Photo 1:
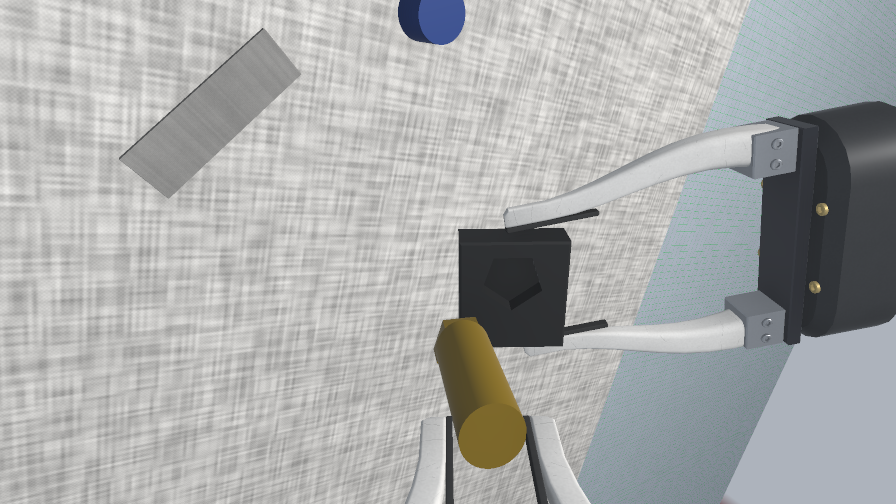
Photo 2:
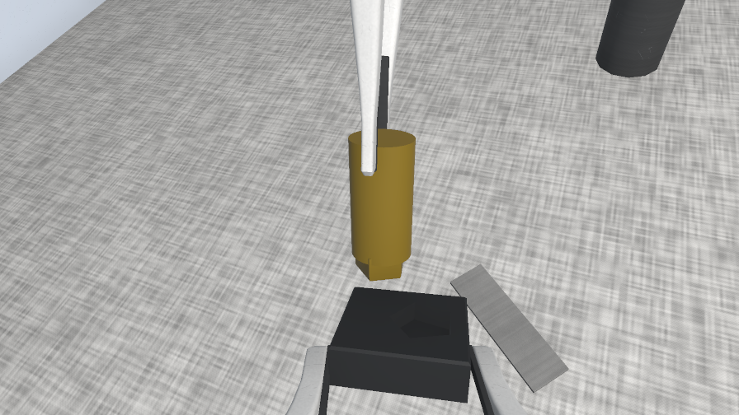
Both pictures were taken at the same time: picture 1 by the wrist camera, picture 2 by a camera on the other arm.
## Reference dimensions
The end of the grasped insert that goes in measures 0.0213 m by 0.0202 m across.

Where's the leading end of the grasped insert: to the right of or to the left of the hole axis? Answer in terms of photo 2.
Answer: left
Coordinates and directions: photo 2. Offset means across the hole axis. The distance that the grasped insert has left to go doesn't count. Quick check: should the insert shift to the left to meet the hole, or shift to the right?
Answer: It should shift to the right.
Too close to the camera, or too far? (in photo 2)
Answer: Too far.
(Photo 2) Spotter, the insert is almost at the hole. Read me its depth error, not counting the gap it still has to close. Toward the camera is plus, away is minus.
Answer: -23.2 mm
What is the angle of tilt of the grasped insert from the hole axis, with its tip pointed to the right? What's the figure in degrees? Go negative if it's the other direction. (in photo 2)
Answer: 0.3
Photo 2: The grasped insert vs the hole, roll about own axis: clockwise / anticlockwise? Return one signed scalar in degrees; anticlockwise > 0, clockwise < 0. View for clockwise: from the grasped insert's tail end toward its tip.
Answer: 0.9
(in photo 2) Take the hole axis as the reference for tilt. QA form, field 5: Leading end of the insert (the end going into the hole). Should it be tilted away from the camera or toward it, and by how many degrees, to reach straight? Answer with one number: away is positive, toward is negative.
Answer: -8.8°
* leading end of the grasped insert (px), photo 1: (459, 337)
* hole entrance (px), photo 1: (512, 282)
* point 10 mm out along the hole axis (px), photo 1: (515, 293)
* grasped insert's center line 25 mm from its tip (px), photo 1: (471, 373)
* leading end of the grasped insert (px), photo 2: (381, 267)
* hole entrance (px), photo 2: (423, 320)
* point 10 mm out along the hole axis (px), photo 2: (424, 296)
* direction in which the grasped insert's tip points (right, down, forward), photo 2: [0.01, 0.89, 0.46]
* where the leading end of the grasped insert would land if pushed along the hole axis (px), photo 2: (380, 287)
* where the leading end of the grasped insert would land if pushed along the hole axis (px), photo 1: (458, 324)
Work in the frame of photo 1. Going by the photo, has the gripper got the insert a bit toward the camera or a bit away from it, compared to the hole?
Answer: A bit away from the camera, 16.4 mm.
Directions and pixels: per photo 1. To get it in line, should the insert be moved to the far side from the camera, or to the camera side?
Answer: To the camera side, 16.4 mm.
